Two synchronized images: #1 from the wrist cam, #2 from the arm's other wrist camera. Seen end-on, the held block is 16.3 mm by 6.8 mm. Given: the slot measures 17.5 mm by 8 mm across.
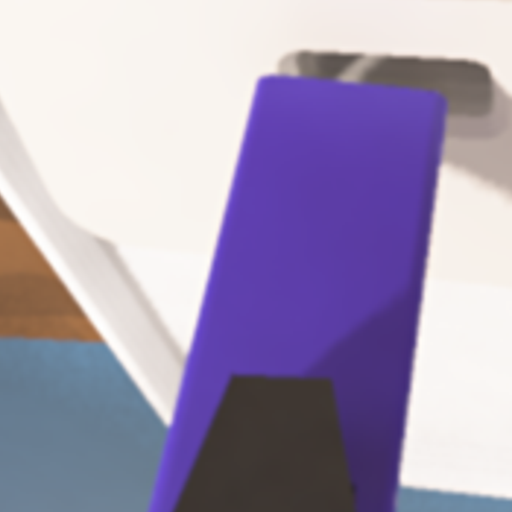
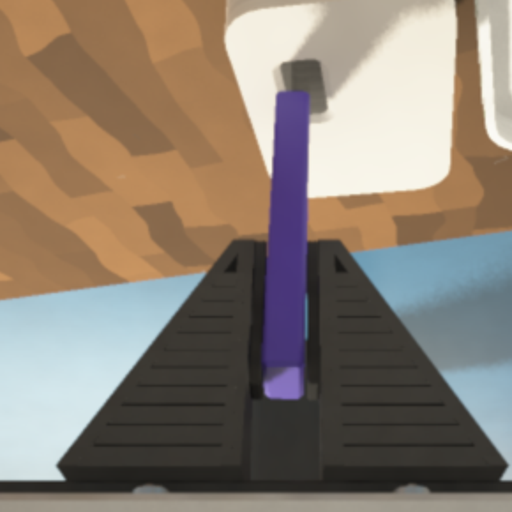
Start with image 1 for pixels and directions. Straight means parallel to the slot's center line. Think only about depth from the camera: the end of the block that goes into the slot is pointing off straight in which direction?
Away from the camera

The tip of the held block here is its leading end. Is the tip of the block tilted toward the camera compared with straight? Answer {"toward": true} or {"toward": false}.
{"toward": false}

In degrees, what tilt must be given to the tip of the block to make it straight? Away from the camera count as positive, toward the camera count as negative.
-2.0°

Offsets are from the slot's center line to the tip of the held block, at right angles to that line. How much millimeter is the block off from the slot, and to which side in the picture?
3.2 mm to the left

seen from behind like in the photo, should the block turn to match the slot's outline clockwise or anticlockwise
anticlockwise

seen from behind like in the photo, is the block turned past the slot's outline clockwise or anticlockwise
clockwise

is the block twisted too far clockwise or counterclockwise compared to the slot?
clockwise

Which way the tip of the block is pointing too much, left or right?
It points too much to the left.

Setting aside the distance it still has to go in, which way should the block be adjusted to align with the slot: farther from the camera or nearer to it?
Farther

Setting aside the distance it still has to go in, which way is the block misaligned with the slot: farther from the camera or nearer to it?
Nearer
